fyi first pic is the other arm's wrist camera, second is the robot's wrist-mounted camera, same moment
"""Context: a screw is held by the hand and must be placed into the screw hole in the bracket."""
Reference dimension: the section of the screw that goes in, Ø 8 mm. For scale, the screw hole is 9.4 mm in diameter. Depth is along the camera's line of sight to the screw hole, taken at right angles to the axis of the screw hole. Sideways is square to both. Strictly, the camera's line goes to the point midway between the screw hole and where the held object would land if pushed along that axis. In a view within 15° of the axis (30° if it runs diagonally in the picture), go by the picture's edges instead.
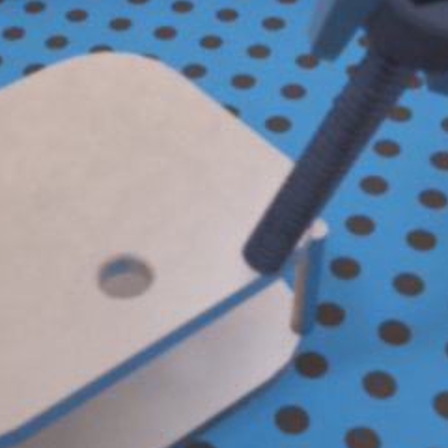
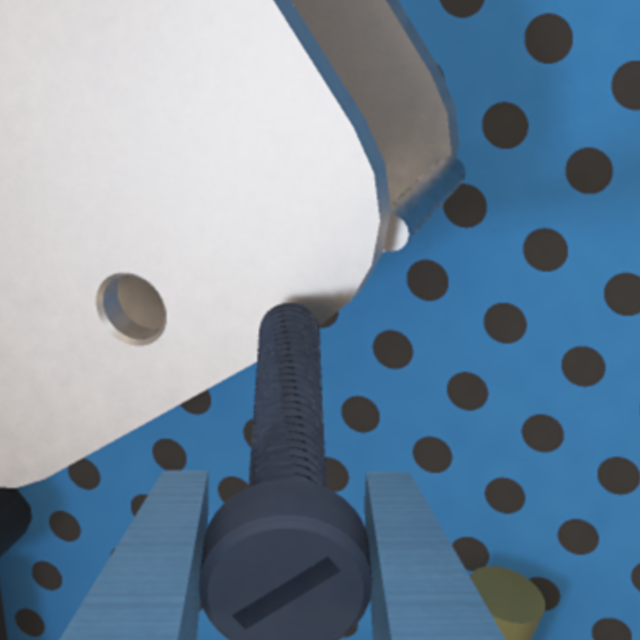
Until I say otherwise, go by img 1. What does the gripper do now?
Swing the screw's back end 22° left, pivoting on its tip. Shift the screw 24 mm left and 2 mm toward the camera. Then guide it straight in.
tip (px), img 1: x=260, y=258
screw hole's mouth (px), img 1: x=124, y=275
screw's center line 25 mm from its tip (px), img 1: x=327, y=159
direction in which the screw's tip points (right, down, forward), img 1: [-0.32, 0.63, 0.71]
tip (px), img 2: x=289, y=328
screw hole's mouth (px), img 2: x=131, y=309
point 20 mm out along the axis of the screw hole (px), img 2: x=50, y=368
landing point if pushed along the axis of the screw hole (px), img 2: x=293, y=324
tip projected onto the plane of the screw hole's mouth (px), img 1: x=260, y=264
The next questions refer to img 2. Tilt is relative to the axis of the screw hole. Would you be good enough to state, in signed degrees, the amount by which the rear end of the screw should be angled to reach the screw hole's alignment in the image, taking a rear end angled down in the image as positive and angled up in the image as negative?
-15°
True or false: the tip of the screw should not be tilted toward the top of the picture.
True
